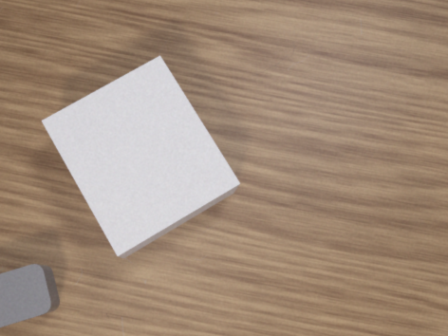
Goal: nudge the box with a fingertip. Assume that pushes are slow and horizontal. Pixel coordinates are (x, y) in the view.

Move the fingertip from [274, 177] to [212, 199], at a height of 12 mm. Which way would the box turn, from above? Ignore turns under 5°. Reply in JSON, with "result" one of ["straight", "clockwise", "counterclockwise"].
{"result": "clockwise"}
